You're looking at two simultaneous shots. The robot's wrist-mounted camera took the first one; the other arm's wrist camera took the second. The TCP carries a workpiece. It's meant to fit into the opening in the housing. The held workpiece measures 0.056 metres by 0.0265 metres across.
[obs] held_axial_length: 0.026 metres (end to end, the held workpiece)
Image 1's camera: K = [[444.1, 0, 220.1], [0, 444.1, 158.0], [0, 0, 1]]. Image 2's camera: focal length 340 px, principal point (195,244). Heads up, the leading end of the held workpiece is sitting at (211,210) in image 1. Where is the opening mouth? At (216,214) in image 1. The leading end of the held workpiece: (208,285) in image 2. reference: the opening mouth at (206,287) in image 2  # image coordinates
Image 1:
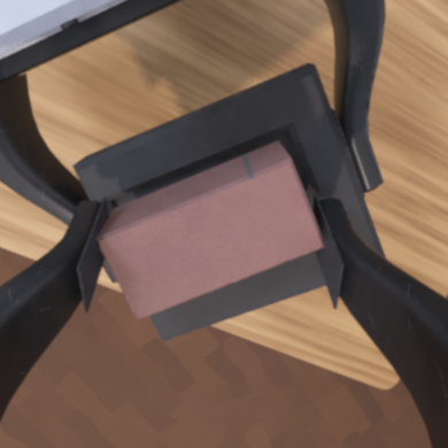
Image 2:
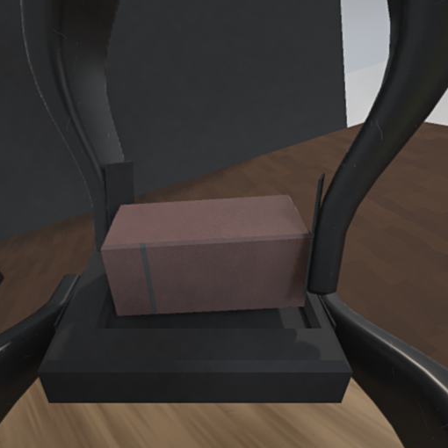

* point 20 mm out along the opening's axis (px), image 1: (212,240)
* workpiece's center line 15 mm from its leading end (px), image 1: (211,228)
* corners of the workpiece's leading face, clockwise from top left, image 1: (118,208), (276,143), (303,212), (151,273)
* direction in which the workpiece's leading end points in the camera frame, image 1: [-0.01, -0.22, 0.97]
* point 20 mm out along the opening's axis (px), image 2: (207,238)
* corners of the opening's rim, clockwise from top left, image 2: (123,259), (287,259), (313,323), (103,323)
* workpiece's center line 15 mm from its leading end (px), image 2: (206,247)
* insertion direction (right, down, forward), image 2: [0.00, 0.85, 0.53]
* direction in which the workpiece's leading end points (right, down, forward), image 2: [0.07, 0.85, 0.53]
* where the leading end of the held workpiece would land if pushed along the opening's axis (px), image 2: (208,292)
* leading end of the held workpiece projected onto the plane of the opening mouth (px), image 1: (212,207)

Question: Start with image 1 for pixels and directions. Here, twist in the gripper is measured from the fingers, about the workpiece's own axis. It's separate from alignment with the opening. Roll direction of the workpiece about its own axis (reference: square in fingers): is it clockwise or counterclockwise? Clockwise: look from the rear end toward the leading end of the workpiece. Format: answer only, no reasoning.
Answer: counterclockwise

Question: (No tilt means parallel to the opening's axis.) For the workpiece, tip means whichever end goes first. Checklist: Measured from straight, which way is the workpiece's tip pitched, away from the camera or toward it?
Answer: The tip is pitched 1.9° away from the camera.

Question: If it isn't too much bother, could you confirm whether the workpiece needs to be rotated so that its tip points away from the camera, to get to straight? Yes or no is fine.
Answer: No

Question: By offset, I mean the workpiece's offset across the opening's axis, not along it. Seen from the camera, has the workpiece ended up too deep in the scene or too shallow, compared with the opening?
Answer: Too shallow

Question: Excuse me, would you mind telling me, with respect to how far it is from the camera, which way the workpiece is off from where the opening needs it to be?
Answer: Too near the camera
